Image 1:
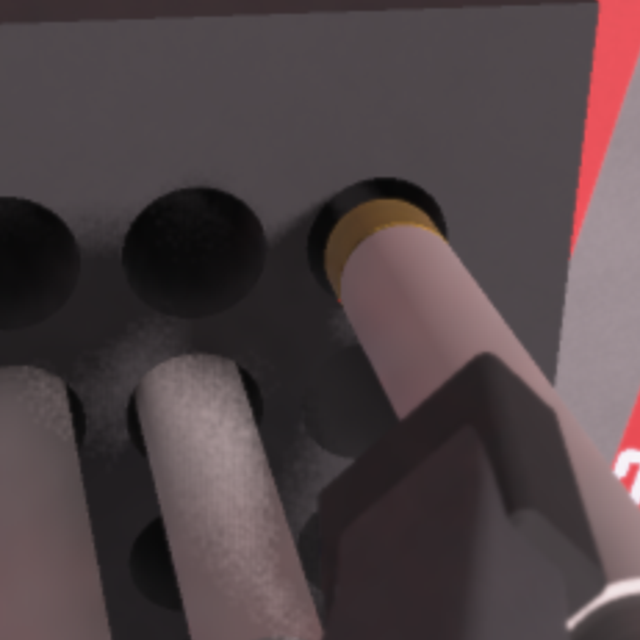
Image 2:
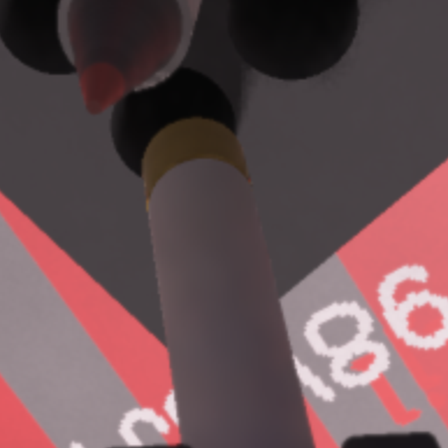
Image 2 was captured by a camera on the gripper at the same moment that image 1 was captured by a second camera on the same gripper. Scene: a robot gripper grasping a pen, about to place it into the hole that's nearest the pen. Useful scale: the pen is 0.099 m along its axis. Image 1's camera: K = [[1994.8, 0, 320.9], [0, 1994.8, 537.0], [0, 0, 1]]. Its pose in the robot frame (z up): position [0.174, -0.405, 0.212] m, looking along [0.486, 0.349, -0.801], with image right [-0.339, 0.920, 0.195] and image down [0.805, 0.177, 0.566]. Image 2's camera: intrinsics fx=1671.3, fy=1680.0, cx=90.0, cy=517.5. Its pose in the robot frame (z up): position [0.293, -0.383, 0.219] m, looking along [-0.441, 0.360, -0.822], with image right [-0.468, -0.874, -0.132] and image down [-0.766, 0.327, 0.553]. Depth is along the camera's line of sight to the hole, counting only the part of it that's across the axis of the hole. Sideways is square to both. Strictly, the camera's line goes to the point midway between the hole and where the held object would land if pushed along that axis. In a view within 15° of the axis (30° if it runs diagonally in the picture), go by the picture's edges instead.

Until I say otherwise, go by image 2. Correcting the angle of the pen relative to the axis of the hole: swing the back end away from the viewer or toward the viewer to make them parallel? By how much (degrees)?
3 degrees toward
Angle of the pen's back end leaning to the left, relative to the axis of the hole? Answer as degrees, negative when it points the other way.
-11
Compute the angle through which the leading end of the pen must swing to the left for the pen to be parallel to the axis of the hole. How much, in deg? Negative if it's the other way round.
-11
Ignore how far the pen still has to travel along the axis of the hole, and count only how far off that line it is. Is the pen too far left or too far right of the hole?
right
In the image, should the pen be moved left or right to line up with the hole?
Left
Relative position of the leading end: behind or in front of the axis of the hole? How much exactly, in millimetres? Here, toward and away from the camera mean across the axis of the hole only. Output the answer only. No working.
0.3 mm behind
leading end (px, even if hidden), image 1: (381, 253)
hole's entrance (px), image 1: (377, 243)
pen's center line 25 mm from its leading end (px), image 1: (435, 341)
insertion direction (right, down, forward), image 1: [-0.20, -0.57, 0.80]
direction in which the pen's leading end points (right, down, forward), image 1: [-0.14, -0.41, 0.90]
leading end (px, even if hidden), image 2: (192, 161)
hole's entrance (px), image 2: (172, 127)
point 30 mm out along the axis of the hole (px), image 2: (143, 244)
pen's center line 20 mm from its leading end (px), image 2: (211, 259)
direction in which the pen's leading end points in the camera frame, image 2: [-0.04, -0.63, 0.78]
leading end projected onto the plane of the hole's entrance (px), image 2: (198, 136)
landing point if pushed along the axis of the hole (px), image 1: (365, 219)
